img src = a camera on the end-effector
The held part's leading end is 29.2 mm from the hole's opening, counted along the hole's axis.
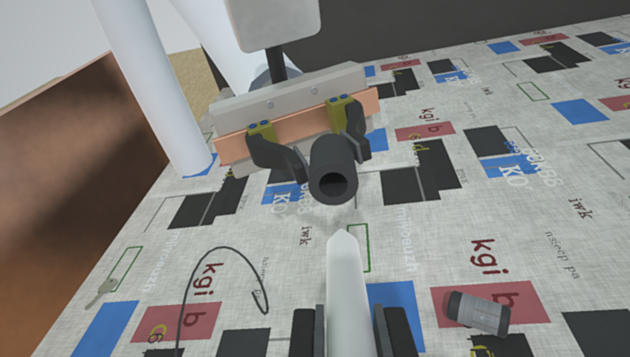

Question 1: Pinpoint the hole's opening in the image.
(333, 185)
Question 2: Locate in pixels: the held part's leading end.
(341, 232)
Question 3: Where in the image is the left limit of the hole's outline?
(318, 186)
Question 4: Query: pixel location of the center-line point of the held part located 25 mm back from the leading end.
(344, 267)
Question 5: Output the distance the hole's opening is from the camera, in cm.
16.6 cm
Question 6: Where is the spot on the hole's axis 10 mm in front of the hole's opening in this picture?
(333, 195)
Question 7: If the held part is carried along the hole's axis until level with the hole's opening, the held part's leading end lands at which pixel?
(338, 195)
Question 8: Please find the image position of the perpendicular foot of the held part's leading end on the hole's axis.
(335, 220)
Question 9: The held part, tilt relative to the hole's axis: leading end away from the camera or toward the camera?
Away
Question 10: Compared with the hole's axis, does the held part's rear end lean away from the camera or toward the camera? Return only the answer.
Toward
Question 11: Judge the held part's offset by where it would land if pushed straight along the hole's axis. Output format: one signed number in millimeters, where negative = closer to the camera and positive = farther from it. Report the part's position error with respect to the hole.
6
